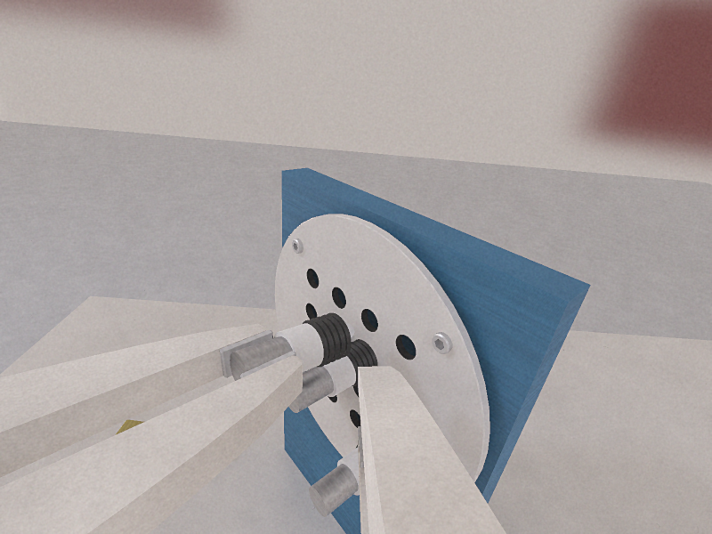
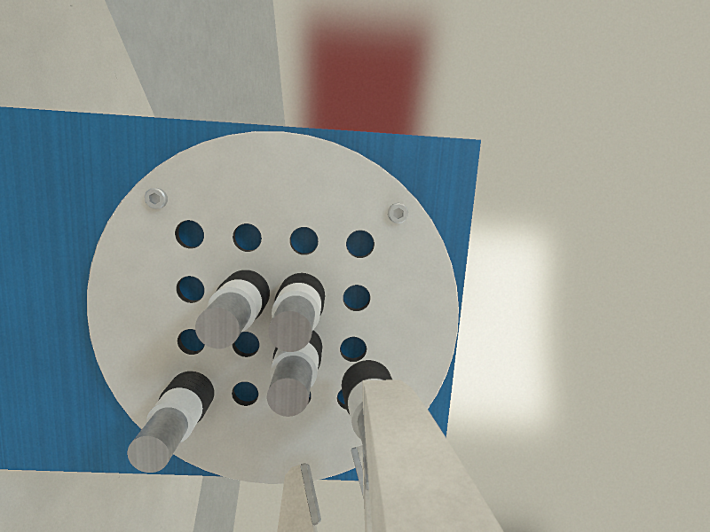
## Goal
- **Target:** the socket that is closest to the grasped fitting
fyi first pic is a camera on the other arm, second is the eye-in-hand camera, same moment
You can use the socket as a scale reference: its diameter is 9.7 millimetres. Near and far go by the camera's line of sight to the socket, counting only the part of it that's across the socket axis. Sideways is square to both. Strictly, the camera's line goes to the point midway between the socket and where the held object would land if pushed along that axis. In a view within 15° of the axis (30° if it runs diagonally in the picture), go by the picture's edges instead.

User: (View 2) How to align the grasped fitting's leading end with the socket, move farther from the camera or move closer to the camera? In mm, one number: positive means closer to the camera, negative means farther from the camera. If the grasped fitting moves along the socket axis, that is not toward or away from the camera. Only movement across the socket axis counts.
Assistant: 4
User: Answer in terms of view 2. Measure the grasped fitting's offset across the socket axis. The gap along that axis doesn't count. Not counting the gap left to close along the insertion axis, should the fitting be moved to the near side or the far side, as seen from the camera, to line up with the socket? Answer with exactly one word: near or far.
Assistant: near
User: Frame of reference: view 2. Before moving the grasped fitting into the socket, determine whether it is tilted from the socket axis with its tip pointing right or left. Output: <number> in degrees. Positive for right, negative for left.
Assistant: -5
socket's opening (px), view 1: (369, 320)
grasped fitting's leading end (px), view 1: (350, 329)
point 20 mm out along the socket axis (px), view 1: (328, 339)
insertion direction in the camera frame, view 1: [0.76, -0.26, 0.60]
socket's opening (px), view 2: (353, 349)
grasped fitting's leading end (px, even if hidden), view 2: (363, 374)
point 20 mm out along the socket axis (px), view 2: (355, 374)
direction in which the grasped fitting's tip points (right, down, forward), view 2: [-0.13, -0.21, 0.97]
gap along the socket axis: 13 mm
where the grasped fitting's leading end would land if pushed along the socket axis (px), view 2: (361, 358)
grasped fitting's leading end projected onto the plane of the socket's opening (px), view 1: (376, 317)
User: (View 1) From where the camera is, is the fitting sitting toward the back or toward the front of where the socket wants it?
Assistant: front
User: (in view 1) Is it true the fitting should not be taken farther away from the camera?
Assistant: No
